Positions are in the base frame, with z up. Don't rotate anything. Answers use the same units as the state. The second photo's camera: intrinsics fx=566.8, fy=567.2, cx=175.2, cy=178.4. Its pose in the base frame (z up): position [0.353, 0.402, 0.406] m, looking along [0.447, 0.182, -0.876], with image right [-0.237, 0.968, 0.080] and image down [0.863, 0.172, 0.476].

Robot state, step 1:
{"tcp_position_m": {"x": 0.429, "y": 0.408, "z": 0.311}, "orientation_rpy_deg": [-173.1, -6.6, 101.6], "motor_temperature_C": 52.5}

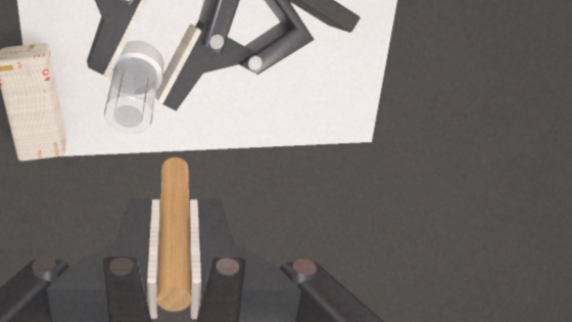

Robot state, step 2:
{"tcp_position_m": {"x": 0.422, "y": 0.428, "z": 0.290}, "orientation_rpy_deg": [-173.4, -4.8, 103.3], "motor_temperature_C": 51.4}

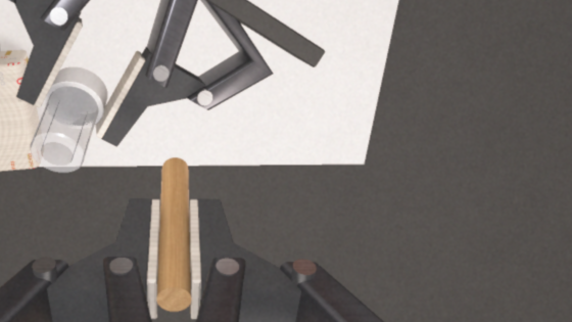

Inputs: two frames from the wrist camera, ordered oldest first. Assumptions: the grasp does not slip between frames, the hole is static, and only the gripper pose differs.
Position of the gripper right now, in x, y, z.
{"x": 0.422, "y": 0.428, "z": 0.290}
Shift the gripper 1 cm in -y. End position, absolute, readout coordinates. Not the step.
{"x": 0.422, "y": 0.418, "z": 0.290}
